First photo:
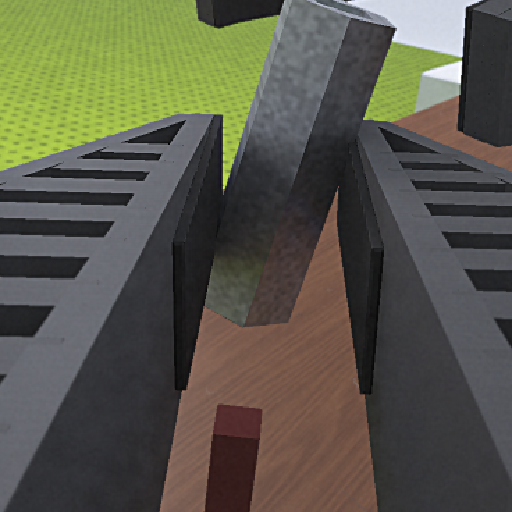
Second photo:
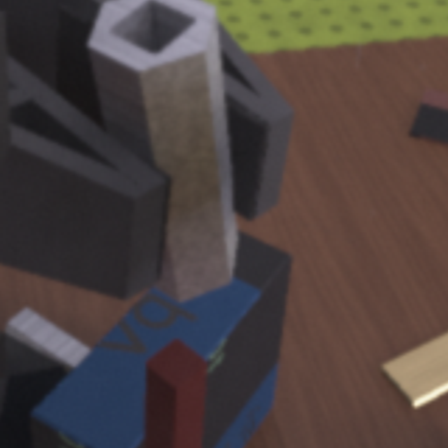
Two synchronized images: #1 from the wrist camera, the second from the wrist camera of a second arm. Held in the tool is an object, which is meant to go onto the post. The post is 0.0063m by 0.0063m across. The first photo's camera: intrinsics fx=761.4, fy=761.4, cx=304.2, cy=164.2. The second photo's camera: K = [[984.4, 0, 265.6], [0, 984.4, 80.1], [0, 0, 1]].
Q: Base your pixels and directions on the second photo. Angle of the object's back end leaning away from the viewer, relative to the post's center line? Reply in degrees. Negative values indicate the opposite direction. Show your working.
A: If it were straight, the object would be seen about 45° from end-on
It's seen about 37° from end-on
Its back end leans 45 - 37 = 8° toward the viewer, so its leading end points away from the viewer
=> -8
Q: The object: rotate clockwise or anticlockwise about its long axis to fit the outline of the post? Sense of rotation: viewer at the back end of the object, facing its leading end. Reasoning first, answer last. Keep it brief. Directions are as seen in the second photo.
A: Across its leading end, its midline runs from [158, 291] to [217, 229]
Matched to the post, that would run from [155, 288] to [220, 231]
So it's rolled about 5° anticlockwise
=> Clockwise
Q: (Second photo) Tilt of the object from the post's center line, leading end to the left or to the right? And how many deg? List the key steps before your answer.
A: Leading end at [188, 259]
30 mm back along its center line: [162, 90]
If it were straight, that would be at [198, 66]
The difference has a component of 33.8 px to the left
At about 9.12 px/mm, that's 33.8 / 9.12 = 3.7 mm
Its back end leans asin(3.7 / 30) = 7° that way, so its leading end points to the right
=> Right, 7°
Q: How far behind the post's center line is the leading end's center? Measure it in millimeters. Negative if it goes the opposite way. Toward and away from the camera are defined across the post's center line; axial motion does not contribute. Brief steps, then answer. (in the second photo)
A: The second photo: leading end at [188, 259], post at [176, 362]
The first photo: leading end at [241, 299], post at [238, 421]
Let g be the gap along the axis, d the offset away from the second photo's camera, and s the offset to the right in the second photo
s ≈ 1.0 mm
In the second photo it looks 12.8 mm out along the axis: 0.63 g + 0.77 d = 12.8
In the first photo it looks 14.7 mm out along the axis: 0.78 g - 0.43 d + 0.45 s = 14.7
Solving: g = 18.9 mm, d = 1.2 mm
=> 1.2
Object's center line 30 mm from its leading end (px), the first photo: [315, 82]
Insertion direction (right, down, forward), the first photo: [-0.13, 0.93, 0.33]
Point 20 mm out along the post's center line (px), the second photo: [181, 259]
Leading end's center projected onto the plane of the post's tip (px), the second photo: [183, 356]
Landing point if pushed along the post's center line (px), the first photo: [227, 420]
